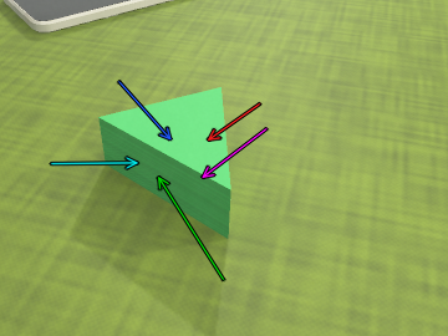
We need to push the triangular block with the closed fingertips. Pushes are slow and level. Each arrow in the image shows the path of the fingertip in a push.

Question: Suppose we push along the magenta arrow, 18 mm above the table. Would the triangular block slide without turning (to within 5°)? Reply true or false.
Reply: false
